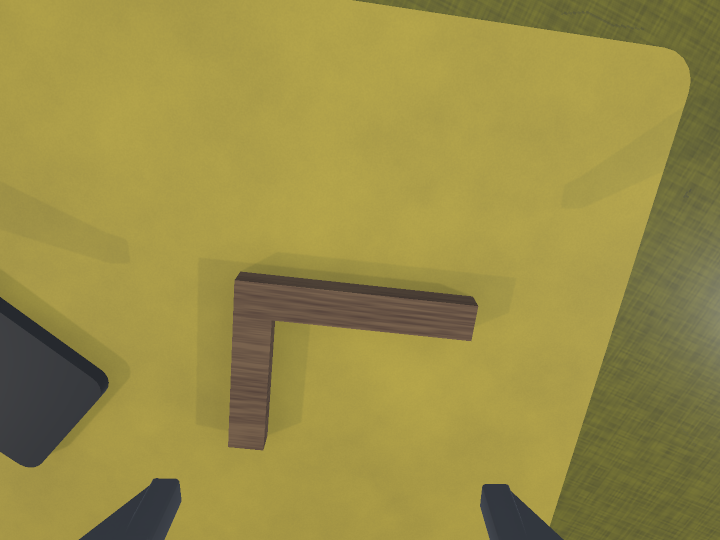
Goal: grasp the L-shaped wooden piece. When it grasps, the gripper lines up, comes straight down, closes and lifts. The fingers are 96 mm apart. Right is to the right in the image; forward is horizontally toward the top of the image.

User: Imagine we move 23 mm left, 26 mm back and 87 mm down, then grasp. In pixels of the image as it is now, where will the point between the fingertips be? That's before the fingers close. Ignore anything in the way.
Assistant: (295, 408)

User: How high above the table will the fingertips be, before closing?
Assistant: 7 mm

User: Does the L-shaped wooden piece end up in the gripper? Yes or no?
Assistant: Yes
